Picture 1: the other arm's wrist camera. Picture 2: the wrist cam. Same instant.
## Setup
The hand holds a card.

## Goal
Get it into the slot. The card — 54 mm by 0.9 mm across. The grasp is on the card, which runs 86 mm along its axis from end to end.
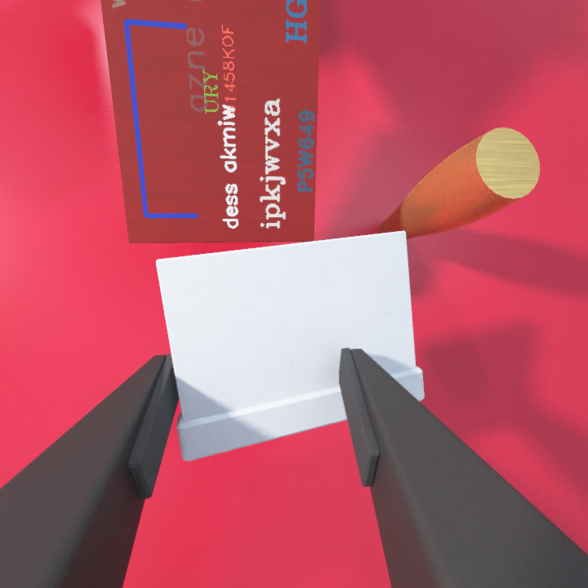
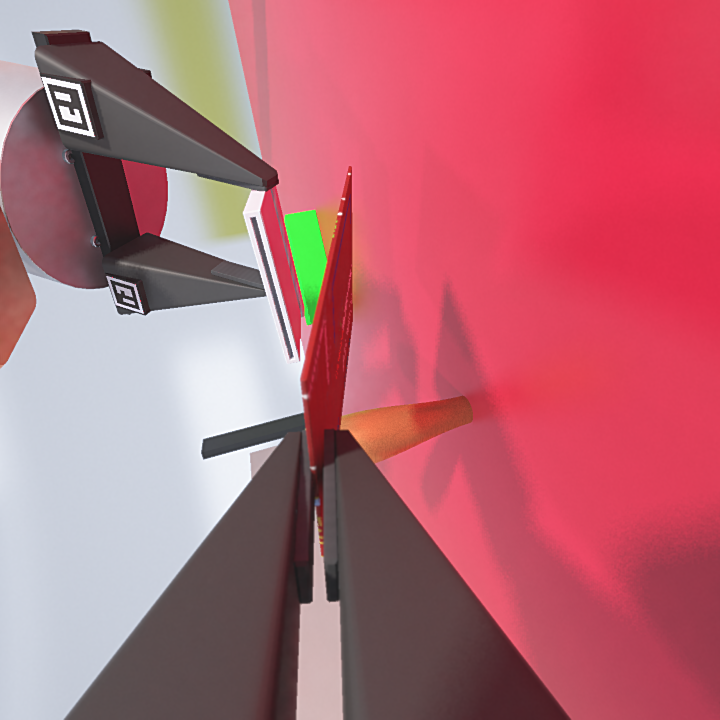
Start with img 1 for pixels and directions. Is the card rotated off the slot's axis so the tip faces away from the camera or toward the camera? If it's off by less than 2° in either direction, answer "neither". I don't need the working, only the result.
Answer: Away

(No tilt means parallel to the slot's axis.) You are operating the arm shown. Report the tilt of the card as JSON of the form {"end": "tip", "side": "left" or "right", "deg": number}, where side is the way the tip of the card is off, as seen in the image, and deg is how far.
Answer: {"end": "tip", "side": "left", "deg": 6}

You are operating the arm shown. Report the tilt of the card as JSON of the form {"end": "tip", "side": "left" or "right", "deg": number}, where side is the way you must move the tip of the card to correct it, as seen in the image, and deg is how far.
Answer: {"end": "tip", "side": "right", "deg": 6}

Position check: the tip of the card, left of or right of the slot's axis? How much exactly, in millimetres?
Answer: 16.5 mm left

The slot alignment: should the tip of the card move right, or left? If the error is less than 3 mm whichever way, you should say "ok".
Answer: Right

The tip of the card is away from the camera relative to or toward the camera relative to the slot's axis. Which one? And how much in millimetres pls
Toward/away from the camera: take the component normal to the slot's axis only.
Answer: 25.7 mm away

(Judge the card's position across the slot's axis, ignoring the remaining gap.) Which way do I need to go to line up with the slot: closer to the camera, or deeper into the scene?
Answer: Closer to the camera.

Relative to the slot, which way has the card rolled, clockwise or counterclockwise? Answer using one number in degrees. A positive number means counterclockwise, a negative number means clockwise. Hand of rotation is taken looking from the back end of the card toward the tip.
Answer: -8
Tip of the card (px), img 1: (225, 242)
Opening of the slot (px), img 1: (289, 244)
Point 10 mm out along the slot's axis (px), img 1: (284, 200)
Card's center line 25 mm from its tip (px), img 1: (221, 152)
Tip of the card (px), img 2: (351, 253)
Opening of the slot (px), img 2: (274, 296)
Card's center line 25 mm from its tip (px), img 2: (344, 296)
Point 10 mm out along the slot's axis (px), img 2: (273, 310)
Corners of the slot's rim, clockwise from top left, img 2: (251, 220), (256, 219), (294, 357), (289, 358)
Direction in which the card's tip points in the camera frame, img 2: [0.06, -0.67, 0.74]
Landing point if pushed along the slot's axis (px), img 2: (350, 249)
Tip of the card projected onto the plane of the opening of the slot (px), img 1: (226, 252)
